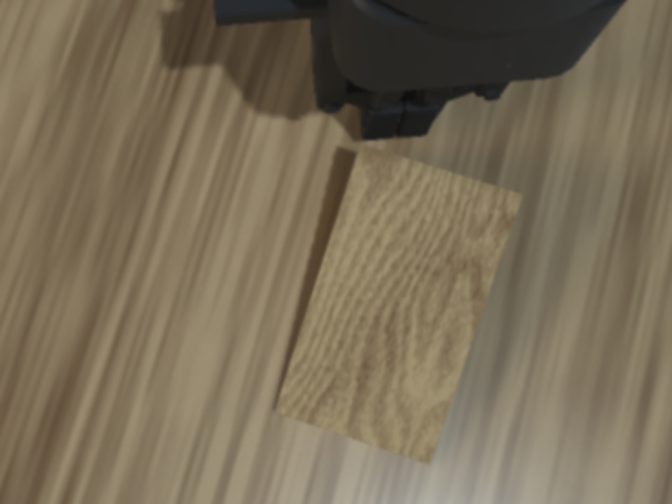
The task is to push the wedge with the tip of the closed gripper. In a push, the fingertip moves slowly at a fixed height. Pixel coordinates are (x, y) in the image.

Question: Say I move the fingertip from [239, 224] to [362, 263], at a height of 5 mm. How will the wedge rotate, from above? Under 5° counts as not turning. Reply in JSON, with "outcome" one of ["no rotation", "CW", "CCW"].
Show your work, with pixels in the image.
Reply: In the image, it goes mostly right.
The center of mass is at [403, 274].
The push's line passes through the center of mass.
Pushing right, through the center of mass, slides it with almost no turn.
Answer: {"outcome": "no rotation"}
